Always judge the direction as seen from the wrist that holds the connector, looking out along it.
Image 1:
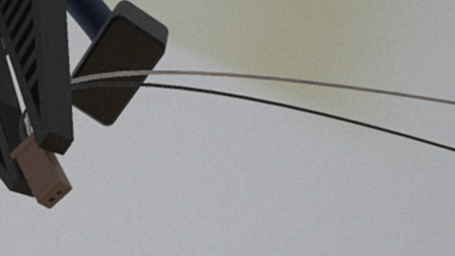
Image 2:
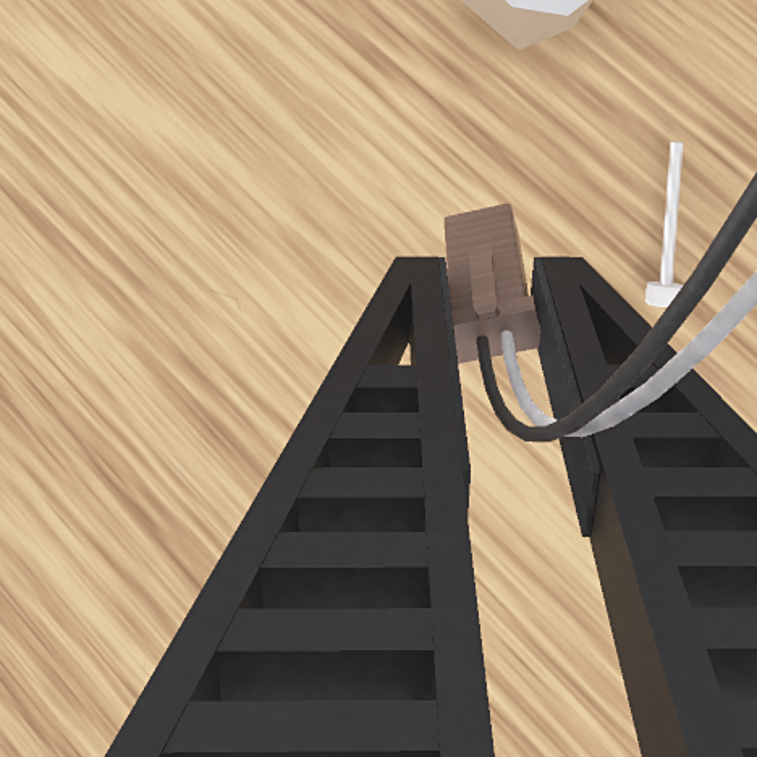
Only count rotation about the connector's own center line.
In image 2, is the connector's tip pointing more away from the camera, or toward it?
away
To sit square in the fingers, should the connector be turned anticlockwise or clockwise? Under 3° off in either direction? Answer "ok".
clockwise
